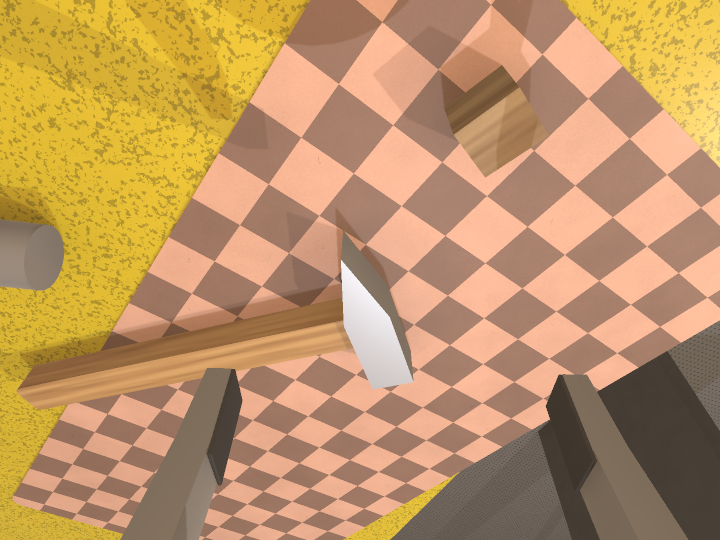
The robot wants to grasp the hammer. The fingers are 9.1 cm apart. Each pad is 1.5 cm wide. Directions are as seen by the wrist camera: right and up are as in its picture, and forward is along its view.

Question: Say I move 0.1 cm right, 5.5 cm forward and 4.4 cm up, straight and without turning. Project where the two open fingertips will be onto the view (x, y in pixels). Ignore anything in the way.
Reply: [276, 245] and [499, 248]

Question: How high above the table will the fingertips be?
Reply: 1.9 cm

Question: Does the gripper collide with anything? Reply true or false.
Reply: false
